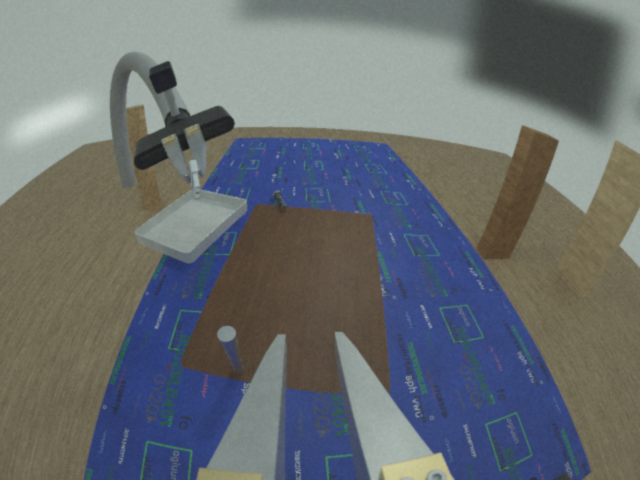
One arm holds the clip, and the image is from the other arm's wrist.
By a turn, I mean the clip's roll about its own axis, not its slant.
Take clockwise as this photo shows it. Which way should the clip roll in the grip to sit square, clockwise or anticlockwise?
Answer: anticlockwise
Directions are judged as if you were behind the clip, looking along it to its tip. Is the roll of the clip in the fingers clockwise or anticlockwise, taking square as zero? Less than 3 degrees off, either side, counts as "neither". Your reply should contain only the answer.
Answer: anticlockwise
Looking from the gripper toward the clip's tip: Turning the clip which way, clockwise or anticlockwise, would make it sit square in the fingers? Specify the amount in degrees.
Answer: 18 degrees clockwise
